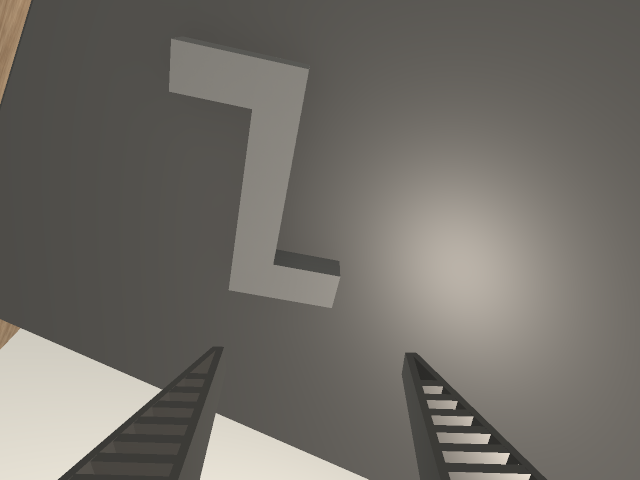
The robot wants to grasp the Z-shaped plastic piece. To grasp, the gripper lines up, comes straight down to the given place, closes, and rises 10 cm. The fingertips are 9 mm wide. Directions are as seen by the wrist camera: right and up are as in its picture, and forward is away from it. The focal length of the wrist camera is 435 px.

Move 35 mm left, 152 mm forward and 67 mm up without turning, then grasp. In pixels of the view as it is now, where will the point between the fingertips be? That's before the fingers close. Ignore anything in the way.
[263, 189]

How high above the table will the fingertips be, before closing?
12 mm

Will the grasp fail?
No
